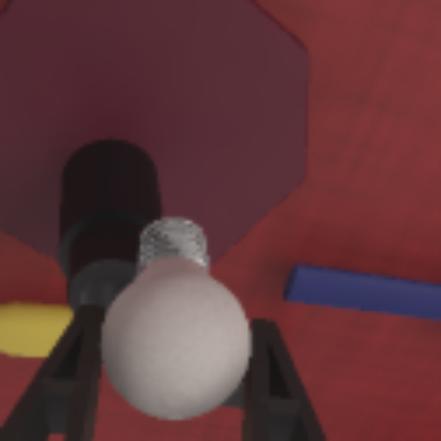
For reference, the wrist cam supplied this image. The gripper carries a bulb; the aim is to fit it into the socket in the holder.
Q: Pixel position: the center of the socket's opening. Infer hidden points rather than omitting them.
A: (115, 297)

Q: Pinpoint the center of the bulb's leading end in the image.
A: (172, 242)

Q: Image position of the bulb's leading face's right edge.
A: (205, 241)

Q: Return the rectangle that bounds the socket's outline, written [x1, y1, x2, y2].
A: [82, 272, 148, 322]

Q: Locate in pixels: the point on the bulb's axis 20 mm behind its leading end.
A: (174, 318)

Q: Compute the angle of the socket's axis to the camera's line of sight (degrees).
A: 40

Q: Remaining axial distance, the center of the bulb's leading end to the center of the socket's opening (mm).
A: 2.4 mm

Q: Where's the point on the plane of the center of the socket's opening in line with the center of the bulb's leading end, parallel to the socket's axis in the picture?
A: (171, 234)

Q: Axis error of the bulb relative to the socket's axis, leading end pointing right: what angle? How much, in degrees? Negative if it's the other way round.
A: 4

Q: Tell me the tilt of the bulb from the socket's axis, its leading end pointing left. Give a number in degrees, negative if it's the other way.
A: -4

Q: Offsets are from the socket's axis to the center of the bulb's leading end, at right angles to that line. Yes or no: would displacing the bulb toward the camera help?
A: No

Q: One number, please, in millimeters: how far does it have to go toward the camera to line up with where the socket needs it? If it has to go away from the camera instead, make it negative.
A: -13.5 mm

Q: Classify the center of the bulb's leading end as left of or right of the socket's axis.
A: Right

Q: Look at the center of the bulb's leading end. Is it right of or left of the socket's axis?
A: Right
